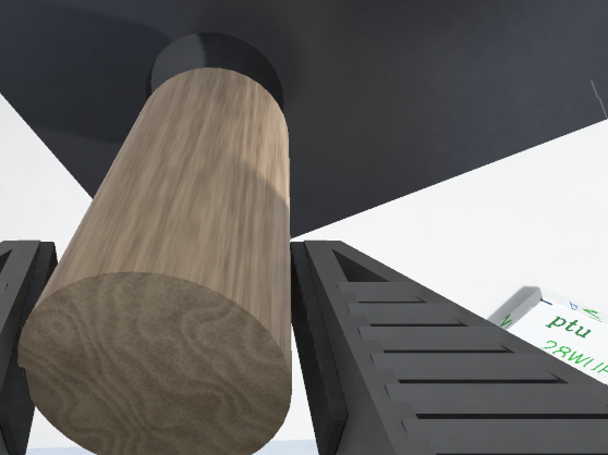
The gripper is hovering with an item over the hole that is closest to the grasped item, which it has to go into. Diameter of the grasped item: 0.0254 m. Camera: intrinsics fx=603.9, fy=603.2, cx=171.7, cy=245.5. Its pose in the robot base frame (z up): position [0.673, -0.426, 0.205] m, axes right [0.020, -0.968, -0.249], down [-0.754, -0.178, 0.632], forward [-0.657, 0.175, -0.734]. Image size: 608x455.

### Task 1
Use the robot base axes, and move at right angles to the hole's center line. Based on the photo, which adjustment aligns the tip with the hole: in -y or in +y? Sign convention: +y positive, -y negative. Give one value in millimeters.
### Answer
3
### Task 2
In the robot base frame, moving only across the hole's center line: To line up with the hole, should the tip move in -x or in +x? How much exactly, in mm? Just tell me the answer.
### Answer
-x, 1 mm
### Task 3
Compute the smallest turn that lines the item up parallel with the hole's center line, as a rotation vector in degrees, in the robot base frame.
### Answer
[-5, -7, 0]
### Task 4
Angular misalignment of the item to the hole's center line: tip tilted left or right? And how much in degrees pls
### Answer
left, 3.0 deg
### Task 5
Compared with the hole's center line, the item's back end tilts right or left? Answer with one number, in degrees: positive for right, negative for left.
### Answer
3.0
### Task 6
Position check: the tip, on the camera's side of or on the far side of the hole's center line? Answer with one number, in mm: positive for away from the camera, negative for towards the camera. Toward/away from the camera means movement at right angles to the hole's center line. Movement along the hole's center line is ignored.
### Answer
-1
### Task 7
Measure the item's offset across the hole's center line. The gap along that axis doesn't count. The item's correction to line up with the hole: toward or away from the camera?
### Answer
Away
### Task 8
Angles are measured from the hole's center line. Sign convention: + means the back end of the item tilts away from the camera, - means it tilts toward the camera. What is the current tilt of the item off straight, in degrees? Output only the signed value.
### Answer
-8.6
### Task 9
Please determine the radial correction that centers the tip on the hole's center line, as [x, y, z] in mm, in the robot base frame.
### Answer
[-0.6, 2.8, 0.0]
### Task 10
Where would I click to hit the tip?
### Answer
(211, 143)
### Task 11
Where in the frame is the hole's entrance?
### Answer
(212, 101)
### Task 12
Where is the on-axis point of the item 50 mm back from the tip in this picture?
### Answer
(160, 348)
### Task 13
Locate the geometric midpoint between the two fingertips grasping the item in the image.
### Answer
(172, 261)
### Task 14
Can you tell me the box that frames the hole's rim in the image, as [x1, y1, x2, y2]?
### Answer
[145, 32, 282, 161]
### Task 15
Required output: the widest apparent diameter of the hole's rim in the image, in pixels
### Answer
140 px
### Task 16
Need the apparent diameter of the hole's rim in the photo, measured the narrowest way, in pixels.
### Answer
126 px
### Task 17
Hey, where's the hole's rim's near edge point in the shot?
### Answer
(238, 38)
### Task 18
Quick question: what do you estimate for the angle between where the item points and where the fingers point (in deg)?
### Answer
10.9 deg
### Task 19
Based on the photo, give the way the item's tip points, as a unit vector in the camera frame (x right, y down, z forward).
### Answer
[0.15, -0.54, 0.83]
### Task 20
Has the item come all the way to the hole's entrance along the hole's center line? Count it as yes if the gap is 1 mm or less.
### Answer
no
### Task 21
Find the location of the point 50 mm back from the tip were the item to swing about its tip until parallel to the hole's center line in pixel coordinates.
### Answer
(116, 382)
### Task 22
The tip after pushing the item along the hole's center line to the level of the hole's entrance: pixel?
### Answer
(227, 101)
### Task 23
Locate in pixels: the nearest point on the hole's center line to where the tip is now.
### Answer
(194, 143)
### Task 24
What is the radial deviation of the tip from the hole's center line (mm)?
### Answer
3 mm
